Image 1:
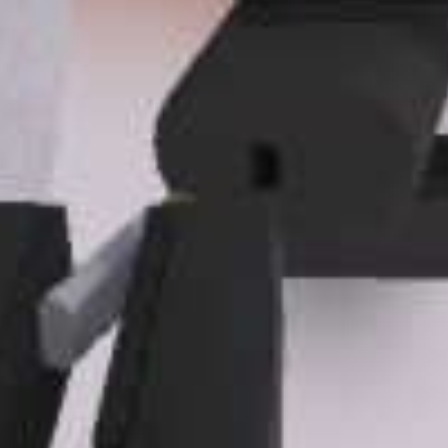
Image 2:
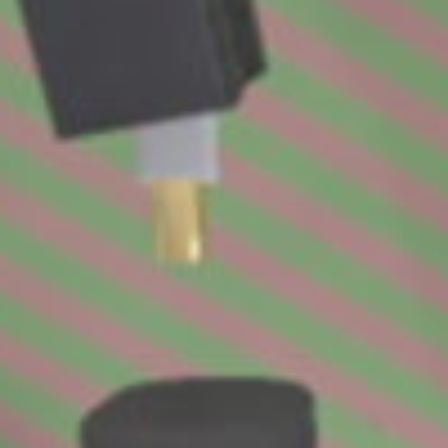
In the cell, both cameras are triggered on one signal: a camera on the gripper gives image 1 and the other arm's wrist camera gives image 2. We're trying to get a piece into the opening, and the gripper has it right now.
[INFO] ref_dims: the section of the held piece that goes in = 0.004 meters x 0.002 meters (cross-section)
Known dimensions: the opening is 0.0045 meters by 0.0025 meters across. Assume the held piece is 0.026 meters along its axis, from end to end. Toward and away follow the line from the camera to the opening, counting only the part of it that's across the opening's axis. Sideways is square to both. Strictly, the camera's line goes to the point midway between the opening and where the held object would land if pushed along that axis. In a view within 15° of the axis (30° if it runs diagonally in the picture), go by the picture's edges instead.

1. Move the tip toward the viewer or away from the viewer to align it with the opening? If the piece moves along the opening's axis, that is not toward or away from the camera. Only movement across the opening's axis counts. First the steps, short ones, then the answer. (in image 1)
Image 1: tip at (186, 212), opening at (264, 168)
Image 2: tip at (179, 262), opening at (187, 395)
Let g be the gap along the axis, d the offset away from image 1's camera, and s the offset to the right in image 1
s ≈ -3.9 mm
In image 1 it looks 6.3 mm out along the axis: 0.39 g + 0.92 d + 0.03 s = 6.3
In image 2 it looks 9.9 mm out along the axis: 0.99 g + 0.1 d - 0.13 s = 9.9
Solving: g = 9.2 mm, d = 3.1 mm
So: Toward

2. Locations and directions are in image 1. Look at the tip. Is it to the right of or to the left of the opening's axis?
Left

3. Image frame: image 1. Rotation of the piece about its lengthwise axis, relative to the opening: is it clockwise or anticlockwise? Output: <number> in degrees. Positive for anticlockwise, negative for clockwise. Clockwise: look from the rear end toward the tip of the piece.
+3

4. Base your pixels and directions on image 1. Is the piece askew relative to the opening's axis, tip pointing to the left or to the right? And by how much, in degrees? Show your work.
Tip at (186, 212)
20 mm back along its center line: (89, 303)
If it were straight, that would be at (129, 308)
The difference has a component of 37.3 px to the left
At about 13.44 px/mm, that's 37.3 / 13.44 = 2.8 mm
Its rear end leans asin(2.8 / 20) = 8° that way, so its tip points to the right
So: Right, 8 deg

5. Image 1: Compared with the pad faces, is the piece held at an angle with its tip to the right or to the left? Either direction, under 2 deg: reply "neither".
Right
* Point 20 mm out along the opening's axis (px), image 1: (218, 255)
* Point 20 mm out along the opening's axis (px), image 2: (171, 113)
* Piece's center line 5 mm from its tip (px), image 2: (178, 193)
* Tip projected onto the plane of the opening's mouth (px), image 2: (186, 384)
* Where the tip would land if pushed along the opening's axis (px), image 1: (209, 174)
